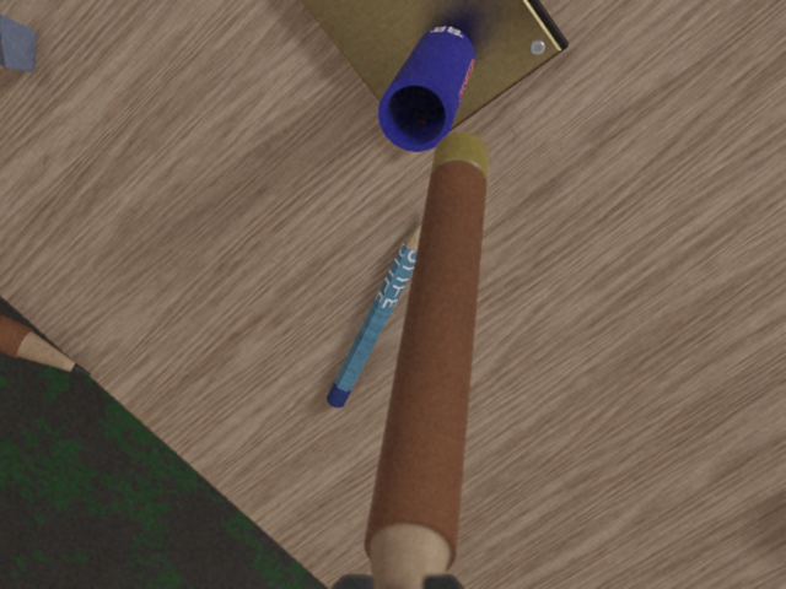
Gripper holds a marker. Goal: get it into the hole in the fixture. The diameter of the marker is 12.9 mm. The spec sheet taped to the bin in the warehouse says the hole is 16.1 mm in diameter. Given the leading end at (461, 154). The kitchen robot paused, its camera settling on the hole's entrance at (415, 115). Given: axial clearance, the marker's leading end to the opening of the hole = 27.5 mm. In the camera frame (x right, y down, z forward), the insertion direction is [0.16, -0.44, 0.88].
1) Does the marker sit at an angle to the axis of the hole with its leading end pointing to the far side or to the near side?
Near side
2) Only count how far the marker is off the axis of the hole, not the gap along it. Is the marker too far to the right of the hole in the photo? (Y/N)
Y
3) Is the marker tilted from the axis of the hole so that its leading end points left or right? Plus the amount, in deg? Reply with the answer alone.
Left, 5 deg
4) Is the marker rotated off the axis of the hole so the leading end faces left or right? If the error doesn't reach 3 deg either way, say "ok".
Left
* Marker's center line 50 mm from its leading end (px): (445, 280)
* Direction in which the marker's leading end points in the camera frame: [0.12, -0.60, 0.79]
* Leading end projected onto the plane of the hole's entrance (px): (471, 121)
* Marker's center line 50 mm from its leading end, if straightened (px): (436, 238)
